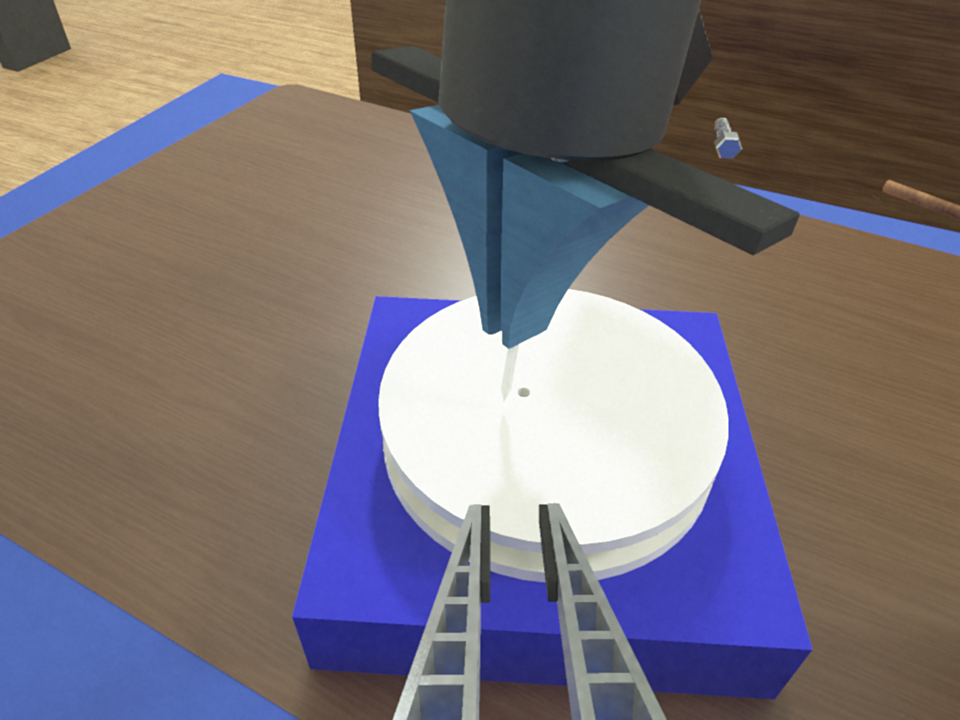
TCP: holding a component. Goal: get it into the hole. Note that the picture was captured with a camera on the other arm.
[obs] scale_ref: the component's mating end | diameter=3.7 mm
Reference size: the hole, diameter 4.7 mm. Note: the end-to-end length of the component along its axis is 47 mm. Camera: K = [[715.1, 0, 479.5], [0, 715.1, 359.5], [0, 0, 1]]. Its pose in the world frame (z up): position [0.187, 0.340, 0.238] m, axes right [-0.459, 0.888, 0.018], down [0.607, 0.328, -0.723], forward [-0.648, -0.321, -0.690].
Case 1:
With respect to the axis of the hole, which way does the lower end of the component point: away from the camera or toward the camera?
Toward
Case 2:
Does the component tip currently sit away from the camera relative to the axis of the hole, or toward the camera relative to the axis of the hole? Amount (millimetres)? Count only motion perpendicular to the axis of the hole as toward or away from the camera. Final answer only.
Toward, 7.7 mm
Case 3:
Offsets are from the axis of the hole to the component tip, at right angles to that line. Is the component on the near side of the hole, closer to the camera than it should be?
Yes
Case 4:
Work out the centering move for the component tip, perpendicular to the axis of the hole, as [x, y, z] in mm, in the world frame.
[-9.7, 3.1, 0.0]
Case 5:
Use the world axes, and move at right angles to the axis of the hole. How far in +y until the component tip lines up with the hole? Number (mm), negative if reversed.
+3.1
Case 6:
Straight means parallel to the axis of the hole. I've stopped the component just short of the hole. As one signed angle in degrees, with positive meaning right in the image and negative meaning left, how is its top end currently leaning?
5°
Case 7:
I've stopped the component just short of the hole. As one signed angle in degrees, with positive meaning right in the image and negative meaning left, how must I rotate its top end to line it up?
-5°
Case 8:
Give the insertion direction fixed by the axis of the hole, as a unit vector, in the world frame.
[0.00, 0.00, -1.00]
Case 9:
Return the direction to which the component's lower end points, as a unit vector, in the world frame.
[0.13, -0.03, -0.99]
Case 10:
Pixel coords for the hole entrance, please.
(523, 392)
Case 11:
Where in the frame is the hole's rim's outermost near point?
(523, 397)
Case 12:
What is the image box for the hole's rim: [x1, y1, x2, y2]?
[517, 387, 530, 397]
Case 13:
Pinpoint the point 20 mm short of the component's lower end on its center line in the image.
(511, 354)
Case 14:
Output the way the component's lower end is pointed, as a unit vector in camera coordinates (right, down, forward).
[-0.11, 0.79, 0.61]
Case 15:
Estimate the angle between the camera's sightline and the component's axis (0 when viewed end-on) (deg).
50°
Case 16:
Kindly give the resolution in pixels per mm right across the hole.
2.9
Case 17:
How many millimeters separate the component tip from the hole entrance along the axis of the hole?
2.8 mm
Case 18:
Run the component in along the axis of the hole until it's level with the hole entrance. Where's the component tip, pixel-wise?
(503, 407)
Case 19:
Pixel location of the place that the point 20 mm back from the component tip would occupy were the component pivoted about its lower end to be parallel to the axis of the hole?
(506, 358)
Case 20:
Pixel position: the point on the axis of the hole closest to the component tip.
(524, 386)
